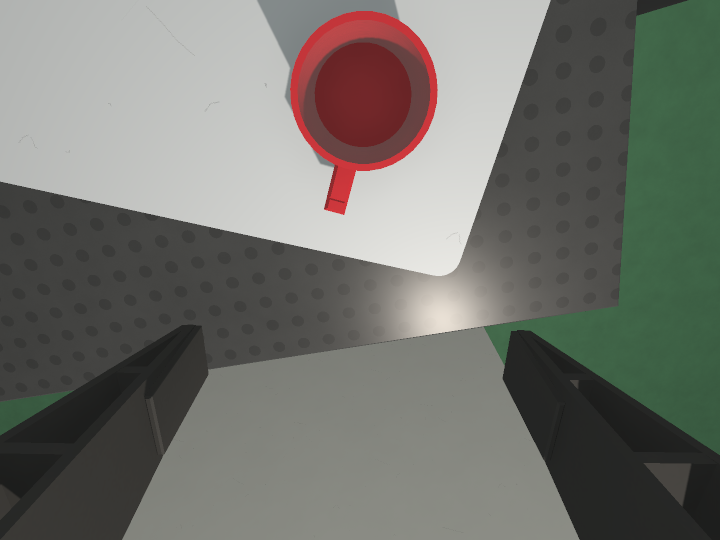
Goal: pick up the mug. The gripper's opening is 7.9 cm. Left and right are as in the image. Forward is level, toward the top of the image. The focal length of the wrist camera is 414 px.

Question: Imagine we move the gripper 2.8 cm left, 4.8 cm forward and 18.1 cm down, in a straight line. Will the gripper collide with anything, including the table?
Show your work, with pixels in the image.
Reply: Path of the gripper's tip: (356, 352) to (313, 122)
Height above the table: 20.7 cm to 2.6 cm
After 13.0 cm, a finger hits the mug at (401, 158).
Answer: Yes
